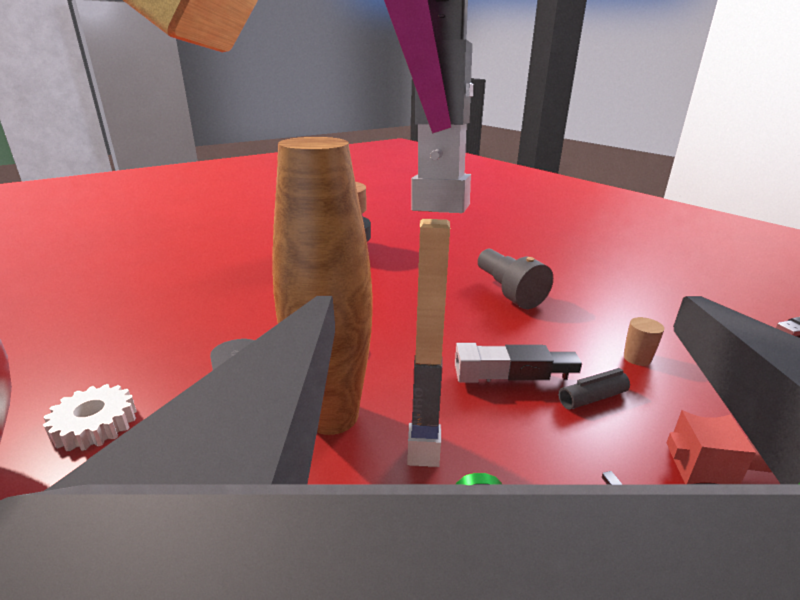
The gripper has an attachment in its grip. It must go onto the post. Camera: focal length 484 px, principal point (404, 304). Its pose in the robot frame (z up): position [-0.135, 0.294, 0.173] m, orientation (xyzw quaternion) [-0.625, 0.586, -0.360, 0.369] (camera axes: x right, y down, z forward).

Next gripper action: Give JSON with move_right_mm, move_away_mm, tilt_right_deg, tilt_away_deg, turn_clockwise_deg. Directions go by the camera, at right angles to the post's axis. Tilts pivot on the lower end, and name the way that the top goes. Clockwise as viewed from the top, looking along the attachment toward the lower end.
{"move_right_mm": -1.9, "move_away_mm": -0.4, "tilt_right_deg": 2, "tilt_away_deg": -5, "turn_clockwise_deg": -12}
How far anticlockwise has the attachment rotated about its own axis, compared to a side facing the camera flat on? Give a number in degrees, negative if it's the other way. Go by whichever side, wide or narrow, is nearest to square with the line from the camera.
-11
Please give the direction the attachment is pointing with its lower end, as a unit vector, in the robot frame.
[-0.09, -0.03, -1.00]
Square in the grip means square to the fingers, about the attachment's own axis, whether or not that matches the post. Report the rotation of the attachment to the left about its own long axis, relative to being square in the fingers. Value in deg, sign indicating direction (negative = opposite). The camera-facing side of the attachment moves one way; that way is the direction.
12
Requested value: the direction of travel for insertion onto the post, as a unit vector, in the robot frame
[0.00, 0.00, -1.00]
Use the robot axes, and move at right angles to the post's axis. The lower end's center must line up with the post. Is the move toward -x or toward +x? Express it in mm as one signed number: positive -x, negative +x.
0.4
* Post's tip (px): (435, 221)
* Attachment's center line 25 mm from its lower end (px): (442, 134)
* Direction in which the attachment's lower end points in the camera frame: [0.01, 0.92, 0.39]
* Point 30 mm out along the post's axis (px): (439, 135)
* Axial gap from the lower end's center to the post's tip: 5.1 mm
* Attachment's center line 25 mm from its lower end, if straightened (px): (445, 135)
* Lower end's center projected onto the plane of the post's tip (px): (440, 221)
